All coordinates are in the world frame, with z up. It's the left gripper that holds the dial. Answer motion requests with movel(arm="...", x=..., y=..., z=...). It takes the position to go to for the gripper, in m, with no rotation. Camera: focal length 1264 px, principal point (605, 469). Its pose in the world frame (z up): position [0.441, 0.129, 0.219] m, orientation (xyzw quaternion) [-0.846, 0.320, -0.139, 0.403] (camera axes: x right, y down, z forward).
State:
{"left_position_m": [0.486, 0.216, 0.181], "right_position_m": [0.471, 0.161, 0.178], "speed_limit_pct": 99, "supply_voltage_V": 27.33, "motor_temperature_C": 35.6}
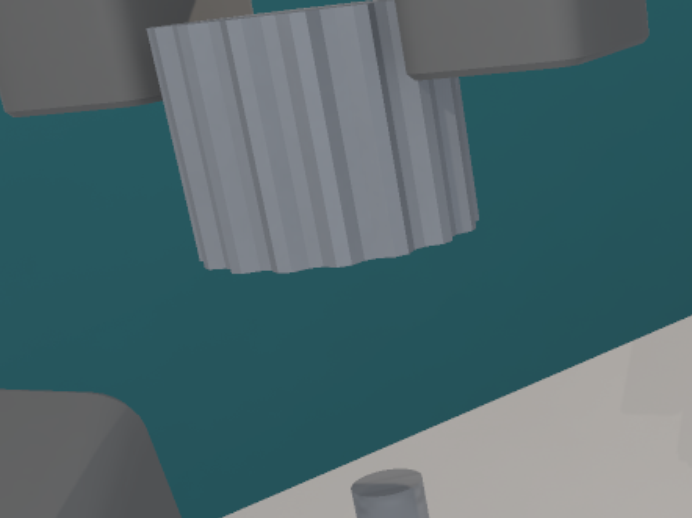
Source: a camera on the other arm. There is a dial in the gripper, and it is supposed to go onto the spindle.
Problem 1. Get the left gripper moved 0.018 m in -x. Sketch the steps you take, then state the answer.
Now at [0.486, 0.216, 0.181]
Move by [-0.018, 0.000, 0.000]
x: 0.486 - 0.018 = 0.468
y: 0.216 + 0.000 = 0.216
z: 0.181 + 0.000 = 0.181
So: movel(arm="left", x=0.468, y=0.216, z=0.181)
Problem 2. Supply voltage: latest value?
27.33 V
